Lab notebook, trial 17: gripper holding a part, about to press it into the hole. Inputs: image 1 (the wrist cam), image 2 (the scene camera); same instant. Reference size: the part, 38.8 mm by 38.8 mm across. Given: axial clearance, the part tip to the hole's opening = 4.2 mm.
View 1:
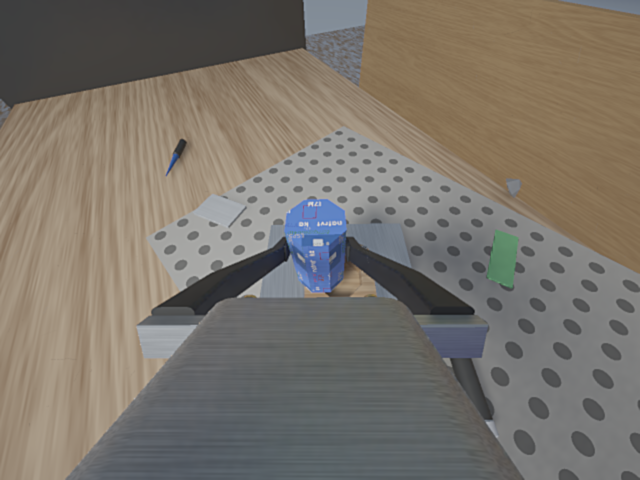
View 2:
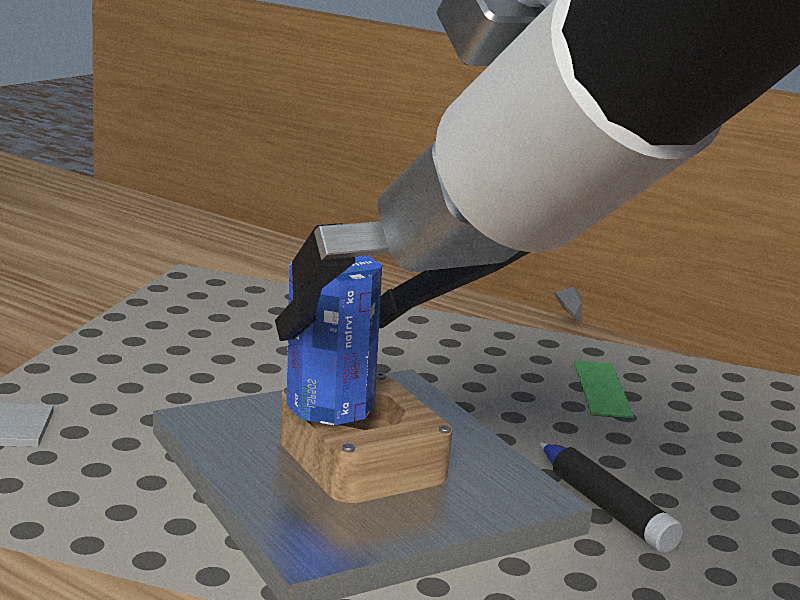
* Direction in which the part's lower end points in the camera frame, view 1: [0.05, 0.58, 0.82]
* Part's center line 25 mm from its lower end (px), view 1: x=319, y=257
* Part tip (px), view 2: x=330, y=404
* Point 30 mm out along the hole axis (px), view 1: x=340, y=257
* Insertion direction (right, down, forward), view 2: [-0.08, 0.93, 0.35]

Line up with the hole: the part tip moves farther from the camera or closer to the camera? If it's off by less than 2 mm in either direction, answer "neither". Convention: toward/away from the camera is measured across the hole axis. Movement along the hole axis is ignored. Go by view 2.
Farther

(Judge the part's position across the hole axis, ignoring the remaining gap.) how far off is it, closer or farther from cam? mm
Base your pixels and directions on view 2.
closer, 7.3 mm
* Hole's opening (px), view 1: x=338, y=274
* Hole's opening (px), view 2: x=360, y=407
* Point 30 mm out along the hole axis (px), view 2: x=364, y=350

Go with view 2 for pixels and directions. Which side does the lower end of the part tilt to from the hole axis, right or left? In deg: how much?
1° right
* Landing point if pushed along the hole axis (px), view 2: x=330, y=412
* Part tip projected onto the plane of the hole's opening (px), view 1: x=320, y=273
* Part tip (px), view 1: x=320, y=271
